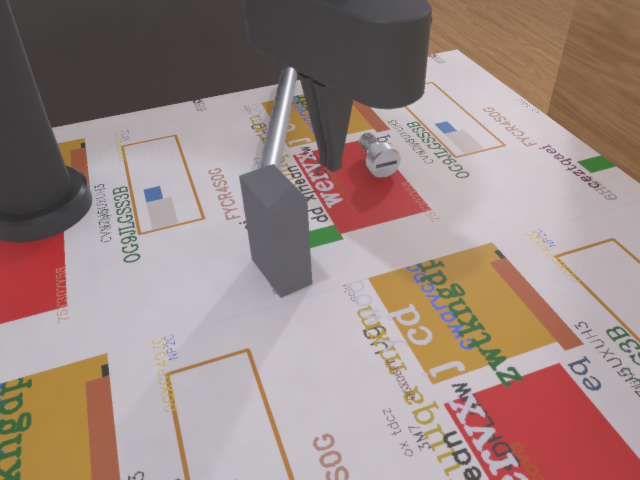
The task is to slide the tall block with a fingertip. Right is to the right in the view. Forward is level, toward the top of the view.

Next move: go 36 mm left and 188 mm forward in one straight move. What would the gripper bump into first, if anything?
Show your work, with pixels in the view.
Path of the gripper's tip: [330, 166] to [290, 58]
Height above the table: 73 mm to 73 mm
Nothing is in the way.
Answer: Nothing
